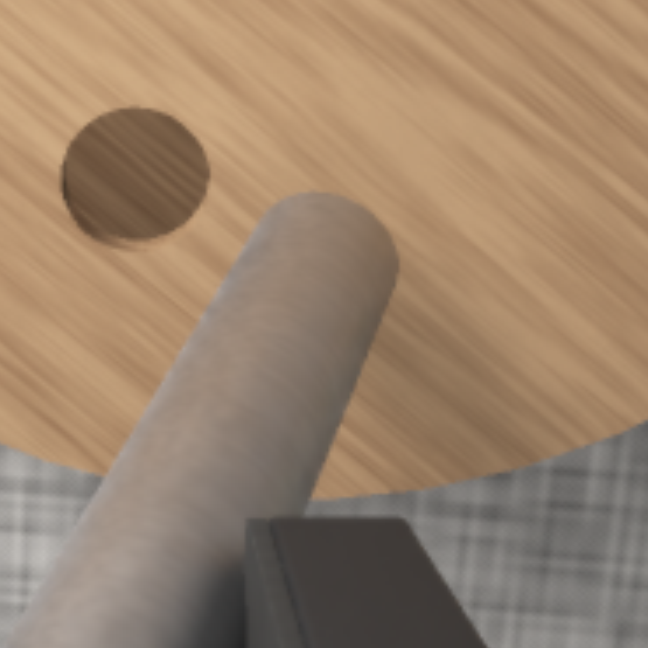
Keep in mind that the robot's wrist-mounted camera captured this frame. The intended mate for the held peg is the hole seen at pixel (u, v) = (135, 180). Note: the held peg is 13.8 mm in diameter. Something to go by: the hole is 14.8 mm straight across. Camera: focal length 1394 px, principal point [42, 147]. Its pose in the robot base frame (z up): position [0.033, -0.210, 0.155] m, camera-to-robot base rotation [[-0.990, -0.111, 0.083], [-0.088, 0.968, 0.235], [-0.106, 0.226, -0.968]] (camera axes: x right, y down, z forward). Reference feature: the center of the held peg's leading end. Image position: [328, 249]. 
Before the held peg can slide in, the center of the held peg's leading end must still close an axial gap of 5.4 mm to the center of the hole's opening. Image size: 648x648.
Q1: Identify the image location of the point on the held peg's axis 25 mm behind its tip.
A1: [253, 399]
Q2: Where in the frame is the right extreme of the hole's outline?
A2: [210, 174]
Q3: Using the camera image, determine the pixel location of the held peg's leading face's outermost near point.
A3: [321, 199]
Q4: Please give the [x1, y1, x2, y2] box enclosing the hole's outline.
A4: [60, 107, 210, 252]
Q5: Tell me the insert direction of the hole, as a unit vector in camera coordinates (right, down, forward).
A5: [0.11, -0.23, 0.97]
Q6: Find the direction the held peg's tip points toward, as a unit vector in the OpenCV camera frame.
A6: [0.41, -0.42, 0.81]
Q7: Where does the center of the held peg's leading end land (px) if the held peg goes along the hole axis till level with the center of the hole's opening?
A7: [323, 233]
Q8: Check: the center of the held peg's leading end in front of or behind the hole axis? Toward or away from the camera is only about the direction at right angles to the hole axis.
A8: behind
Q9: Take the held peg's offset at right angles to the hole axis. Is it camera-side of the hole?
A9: No.
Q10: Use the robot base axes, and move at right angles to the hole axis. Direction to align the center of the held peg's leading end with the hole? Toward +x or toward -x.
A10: +x
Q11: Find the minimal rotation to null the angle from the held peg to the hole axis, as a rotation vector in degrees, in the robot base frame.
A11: [15, -17, 0]
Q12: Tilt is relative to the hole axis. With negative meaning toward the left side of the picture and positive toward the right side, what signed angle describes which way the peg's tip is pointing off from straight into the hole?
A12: +19°
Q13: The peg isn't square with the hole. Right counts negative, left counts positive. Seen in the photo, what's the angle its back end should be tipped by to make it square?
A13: -19°
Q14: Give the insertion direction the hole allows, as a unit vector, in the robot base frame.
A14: [0.00, 0.00, -1.00]
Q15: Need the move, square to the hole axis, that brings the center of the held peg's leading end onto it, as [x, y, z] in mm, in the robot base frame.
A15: [18.8, -3.1, 0.0]
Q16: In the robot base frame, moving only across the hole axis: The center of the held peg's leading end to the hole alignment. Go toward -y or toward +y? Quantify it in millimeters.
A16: -y, 3.1 mm
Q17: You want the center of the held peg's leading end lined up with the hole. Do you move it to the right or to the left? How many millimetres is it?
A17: left, 17.8 mm
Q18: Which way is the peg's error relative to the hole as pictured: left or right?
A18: Right
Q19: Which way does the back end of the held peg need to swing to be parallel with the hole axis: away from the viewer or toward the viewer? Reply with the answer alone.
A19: toward
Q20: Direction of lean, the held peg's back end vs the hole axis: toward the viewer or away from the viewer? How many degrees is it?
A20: away, 11°
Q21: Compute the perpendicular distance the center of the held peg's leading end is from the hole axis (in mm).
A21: 19.1 mm
